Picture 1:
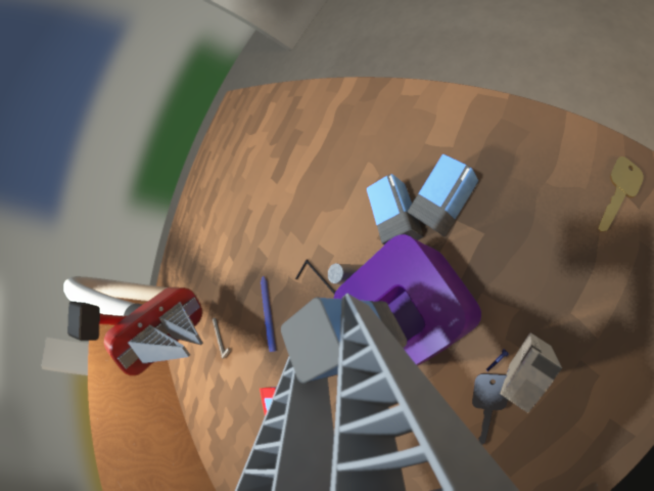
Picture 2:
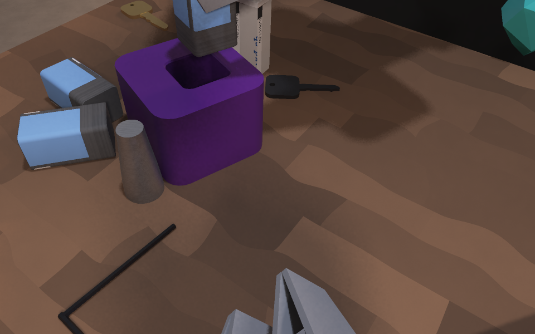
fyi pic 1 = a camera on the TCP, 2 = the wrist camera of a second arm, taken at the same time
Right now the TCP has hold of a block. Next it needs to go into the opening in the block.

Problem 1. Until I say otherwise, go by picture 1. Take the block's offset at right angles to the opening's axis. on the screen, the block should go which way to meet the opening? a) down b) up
b
